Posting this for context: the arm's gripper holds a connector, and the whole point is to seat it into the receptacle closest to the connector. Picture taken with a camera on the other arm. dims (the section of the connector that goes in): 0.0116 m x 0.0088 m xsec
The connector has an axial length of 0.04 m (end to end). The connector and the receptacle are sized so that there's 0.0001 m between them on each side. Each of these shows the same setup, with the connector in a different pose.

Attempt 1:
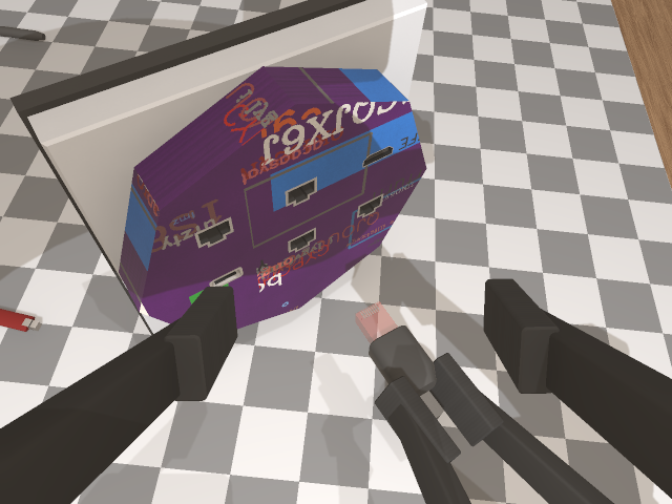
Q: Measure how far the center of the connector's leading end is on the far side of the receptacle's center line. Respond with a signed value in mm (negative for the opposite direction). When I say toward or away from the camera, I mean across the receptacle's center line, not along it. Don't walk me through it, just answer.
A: 4.4
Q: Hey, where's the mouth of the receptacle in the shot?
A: (302, 240)
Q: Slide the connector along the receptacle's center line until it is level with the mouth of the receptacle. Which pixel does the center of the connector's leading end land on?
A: (312, 238)

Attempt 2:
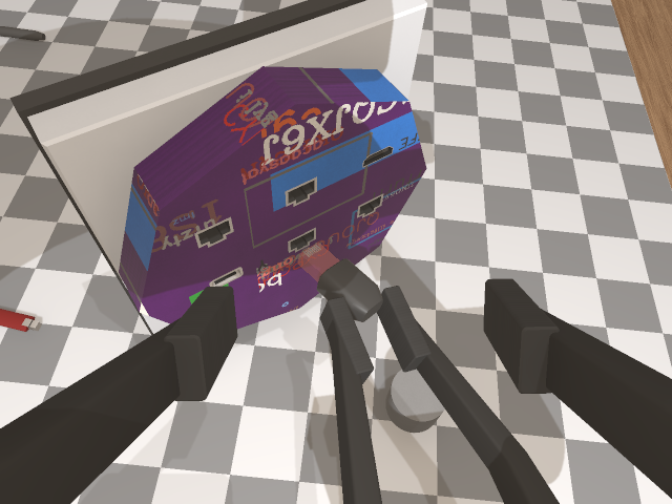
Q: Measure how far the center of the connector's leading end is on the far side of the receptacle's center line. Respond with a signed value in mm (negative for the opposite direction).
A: 4.0
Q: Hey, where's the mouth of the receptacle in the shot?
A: (302, 240)
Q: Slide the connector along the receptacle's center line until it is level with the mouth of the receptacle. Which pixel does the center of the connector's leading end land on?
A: (302, 245)

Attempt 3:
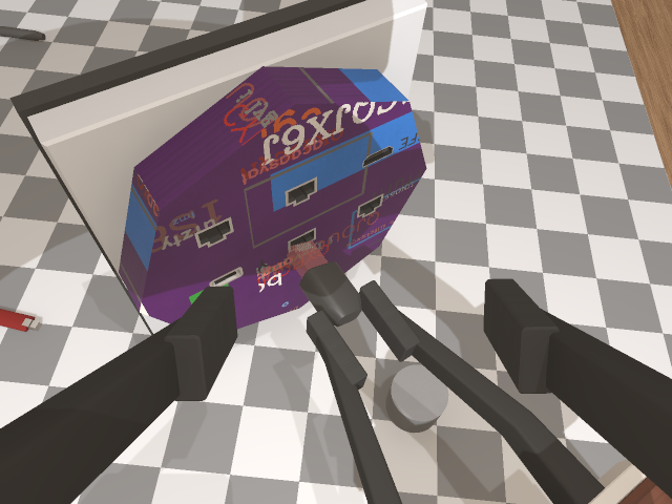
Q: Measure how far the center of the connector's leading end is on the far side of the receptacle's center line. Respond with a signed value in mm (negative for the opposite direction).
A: 3.1
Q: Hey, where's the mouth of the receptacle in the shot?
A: (302, 240)
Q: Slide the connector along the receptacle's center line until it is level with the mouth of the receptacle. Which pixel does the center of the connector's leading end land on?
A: (298, 247)
